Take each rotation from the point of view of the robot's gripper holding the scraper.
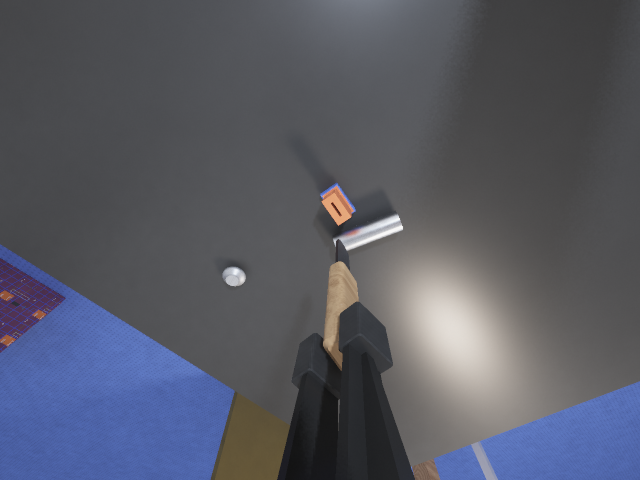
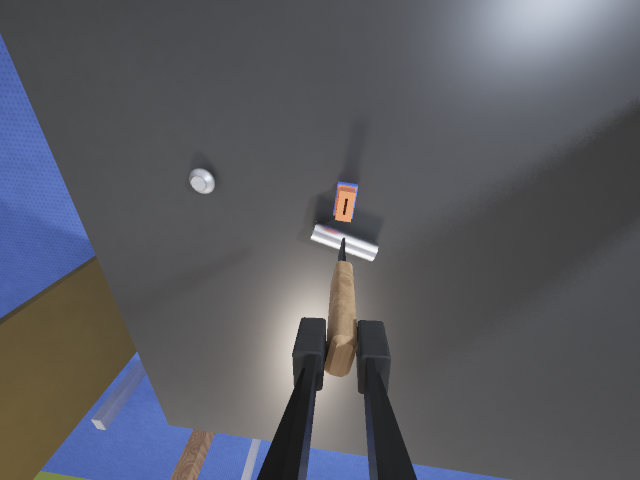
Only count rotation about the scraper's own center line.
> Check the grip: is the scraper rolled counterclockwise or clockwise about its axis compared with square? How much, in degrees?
clockwise, 12.0 degrees
